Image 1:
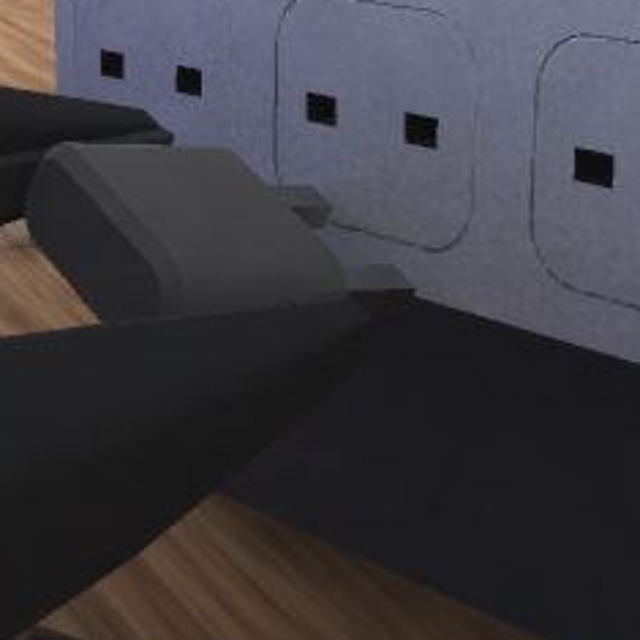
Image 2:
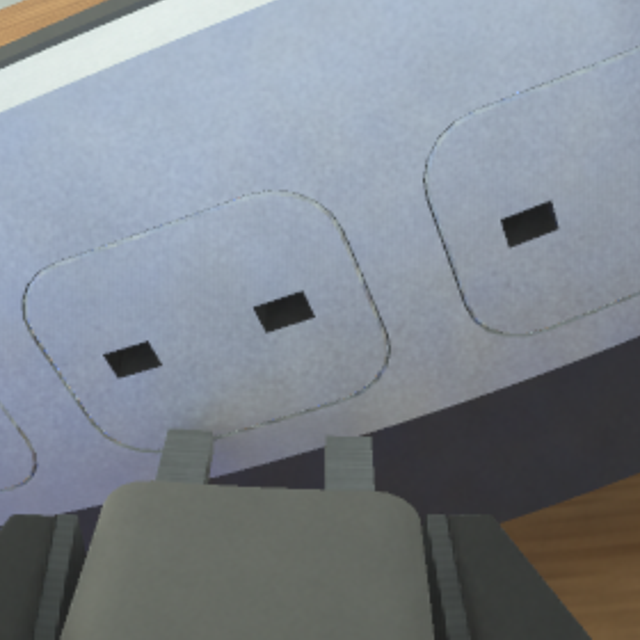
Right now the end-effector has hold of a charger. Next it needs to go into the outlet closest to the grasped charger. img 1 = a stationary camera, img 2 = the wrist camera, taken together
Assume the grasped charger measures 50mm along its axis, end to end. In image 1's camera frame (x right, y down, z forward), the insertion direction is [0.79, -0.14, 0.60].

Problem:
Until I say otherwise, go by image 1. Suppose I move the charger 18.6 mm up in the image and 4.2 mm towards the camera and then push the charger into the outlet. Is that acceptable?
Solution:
No. Swing the charger's rear end 7° down in the image, pivoting on its tip. Turn it 23° counterclockwise, as seen from its rear end. Then make that move, and slide it straight in.
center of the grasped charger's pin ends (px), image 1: (359, 245)
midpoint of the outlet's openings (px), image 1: (369, 119)
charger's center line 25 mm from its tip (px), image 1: (231, 248)
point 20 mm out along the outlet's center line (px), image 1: (268, 134)
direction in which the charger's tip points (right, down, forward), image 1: [0.79, -0.01, 0.61]
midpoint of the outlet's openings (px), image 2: (206, 337)
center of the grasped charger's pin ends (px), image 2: (269, 442)
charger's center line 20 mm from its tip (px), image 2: (259, 540)
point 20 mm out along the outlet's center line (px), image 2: (197, 443)
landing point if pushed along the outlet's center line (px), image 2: (269, 430)
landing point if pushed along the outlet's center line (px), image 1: (372, 243)
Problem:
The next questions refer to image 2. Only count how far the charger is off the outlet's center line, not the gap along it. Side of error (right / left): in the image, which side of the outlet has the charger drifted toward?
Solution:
Right
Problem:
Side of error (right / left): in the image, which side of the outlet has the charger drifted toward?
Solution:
Right
